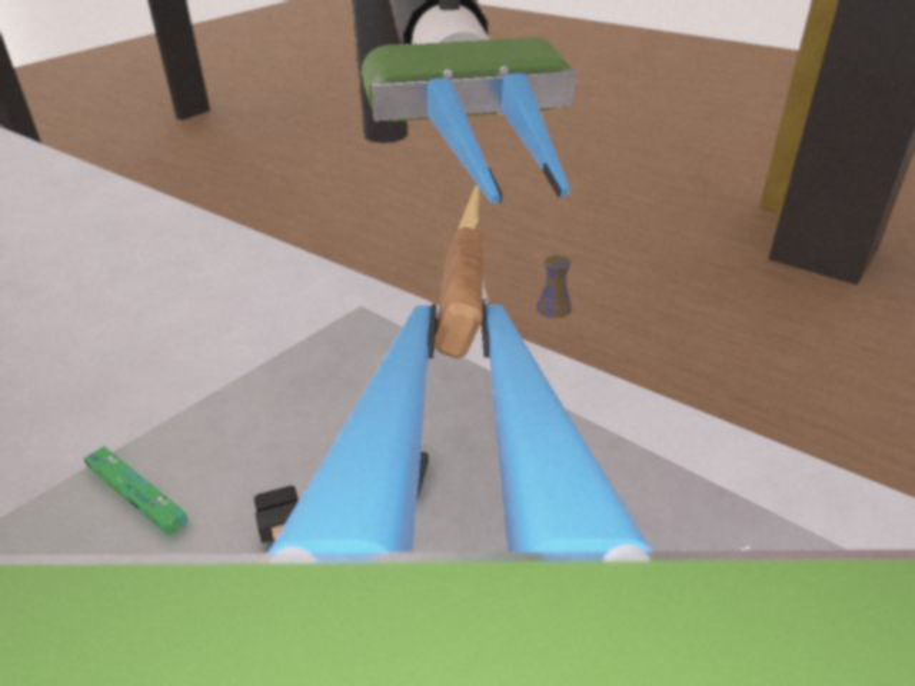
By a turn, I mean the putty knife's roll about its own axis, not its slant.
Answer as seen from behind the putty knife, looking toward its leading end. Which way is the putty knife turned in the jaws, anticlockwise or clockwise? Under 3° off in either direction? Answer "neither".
Clockwise
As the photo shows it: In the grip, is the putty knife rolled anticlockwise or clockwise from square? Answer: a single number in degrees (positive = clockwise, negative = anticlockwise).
22
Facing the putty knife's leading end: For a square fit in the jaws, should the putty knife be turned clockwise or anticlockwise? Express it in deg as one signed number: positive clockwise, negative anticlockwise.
22
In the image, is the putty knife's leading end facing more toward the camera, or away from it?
Away
